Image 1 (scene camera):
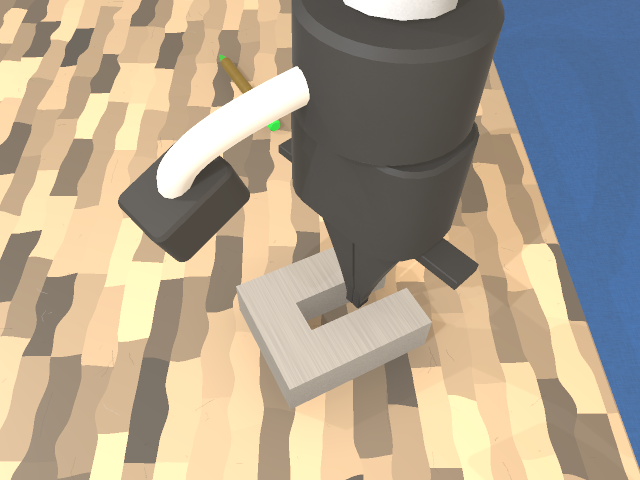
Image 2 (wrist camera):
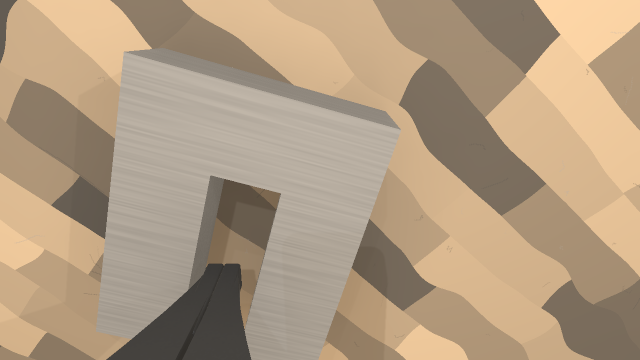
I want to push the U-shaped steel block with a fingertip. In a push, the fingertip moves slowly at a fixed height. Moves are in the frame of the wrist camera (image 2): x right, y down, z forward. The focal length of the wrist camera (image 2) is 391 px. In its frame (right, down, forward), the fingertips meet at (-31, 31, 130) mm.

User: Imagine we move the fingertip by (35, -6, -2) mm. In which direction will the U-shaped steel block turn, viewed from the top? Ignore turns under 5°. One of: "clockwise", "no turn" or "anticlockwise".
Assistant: anticlockwise

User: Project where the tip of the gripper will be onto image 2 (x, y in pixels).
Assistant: (329, 257)

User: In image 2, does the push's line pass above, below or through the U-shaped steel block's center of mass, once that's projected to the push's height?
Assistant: Below it

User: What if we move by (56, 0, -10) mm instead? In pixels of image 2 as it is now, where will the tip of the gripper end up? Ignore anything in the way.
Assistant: (398, 282)

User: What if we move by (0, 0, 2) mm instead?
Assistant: (226, 273)

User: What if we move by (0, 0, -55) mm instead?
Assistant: (155, 344)
